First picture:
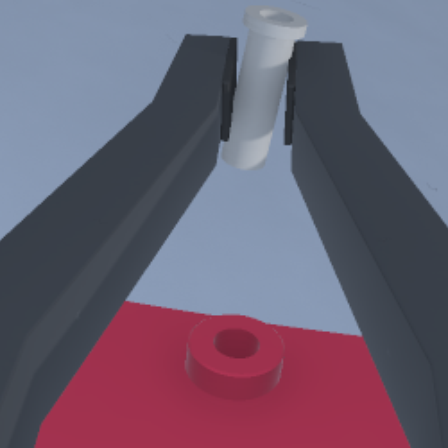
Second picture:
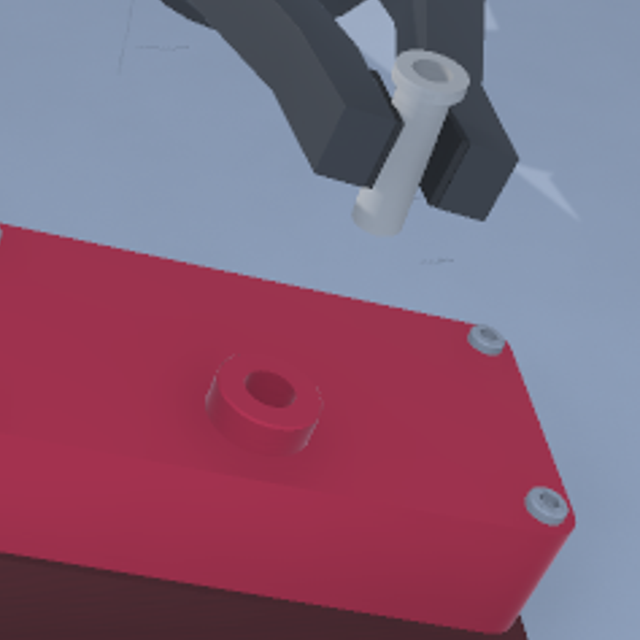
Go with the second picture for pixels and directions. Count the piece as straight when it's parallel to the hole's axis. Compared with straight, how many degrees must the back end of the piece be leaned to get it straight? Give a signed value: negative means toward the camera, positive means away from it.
+6°
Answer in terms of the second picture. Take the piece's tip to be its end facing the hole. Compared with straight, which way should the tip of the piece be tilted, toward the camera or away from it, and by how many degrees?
Toward the camera, 6°
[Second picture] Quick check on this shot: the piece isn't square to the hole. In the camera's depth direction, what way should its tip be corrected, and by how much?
Toward the camera, 6°
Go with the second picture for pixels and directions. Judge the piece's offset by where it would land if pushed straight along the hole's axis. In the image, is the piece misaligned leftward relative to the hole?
No
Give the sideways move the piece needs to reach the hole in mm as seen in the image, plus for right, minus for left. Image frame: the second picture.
-4.3 mm
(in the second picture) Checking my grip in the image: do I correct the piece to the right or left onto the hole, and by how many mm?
Left, 4.3 mm
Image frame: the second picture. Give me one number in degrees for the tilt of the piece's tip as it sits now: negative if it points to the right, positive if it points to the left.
-3°
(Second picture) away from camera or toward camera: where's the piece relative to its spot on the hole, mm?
toward camera, 1.9 mm
